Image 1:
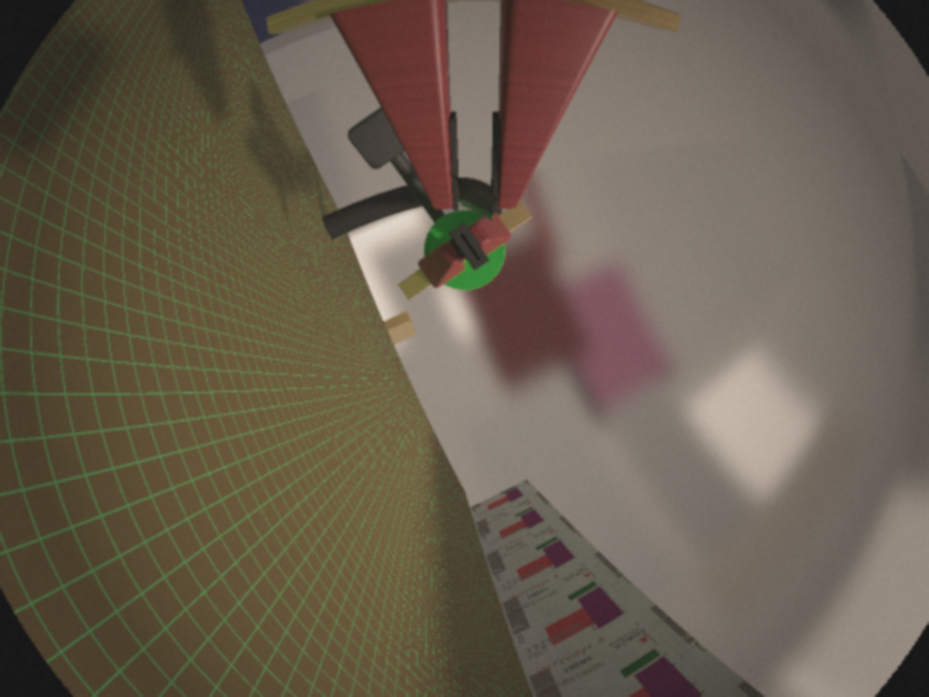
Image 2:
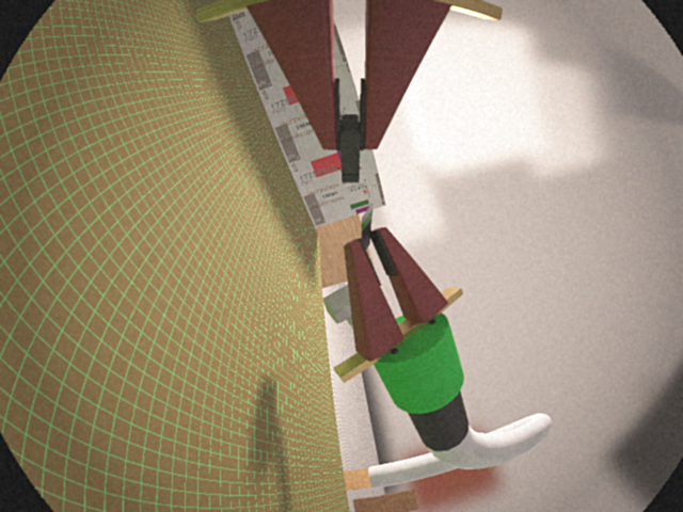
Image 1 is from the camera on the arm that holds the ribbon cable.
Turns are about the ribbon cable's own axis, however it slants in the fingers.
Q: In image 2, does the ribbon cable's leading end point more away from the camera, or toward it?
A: toward

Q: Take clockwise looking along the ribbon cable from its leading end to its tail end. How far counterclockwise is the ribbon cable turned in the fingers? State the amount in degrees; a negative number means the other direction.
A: +29

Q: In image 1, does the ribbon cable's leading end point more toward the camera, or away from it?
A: away
